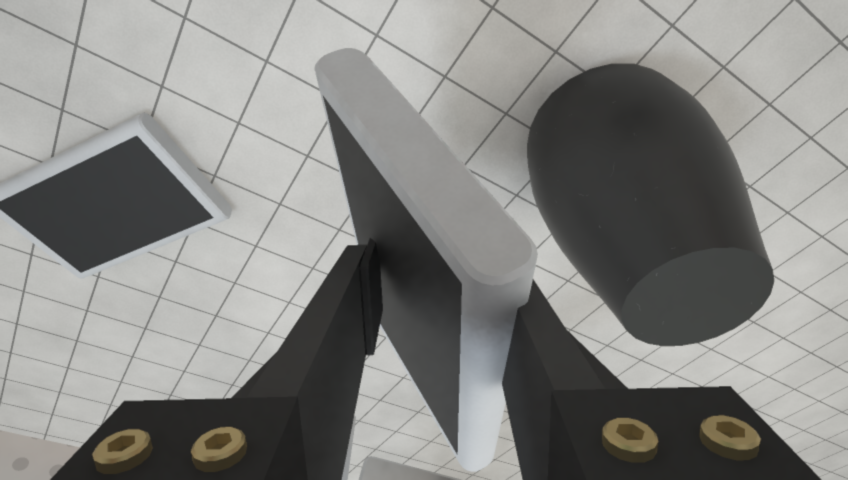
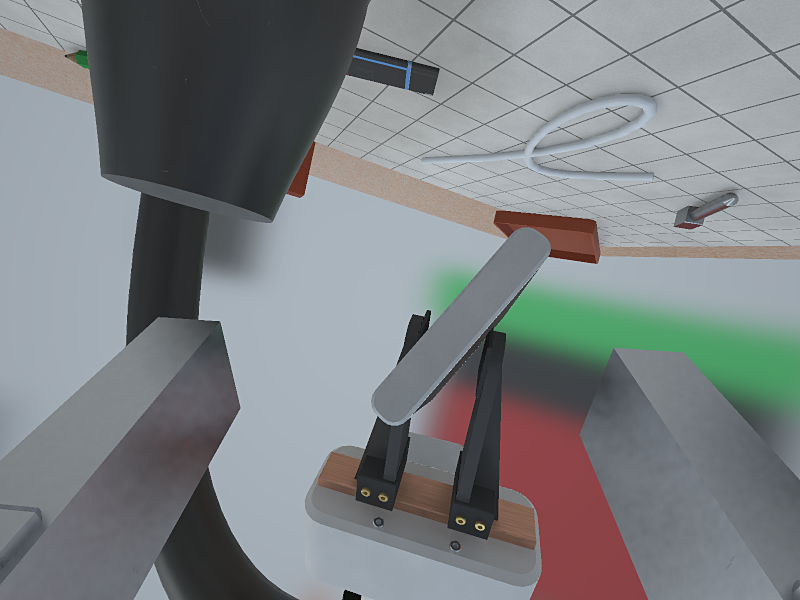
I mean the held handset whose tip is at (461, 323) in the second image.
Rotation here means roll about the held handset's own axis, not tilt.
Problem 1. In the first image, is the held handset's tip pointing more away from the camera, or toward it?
away
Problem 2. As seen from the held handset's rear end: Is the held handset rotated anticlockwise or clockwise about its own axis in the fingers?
anticlockwise
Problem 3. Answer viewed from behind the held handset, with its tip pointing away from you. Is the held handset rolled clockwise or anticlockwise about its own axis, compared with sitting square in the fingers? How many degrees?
anticlockwise, 29 degrees
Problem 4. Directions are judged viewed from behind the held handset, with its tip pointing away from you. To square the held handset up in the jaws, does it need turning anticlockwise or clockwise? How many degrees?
clockwise, 29 degrees
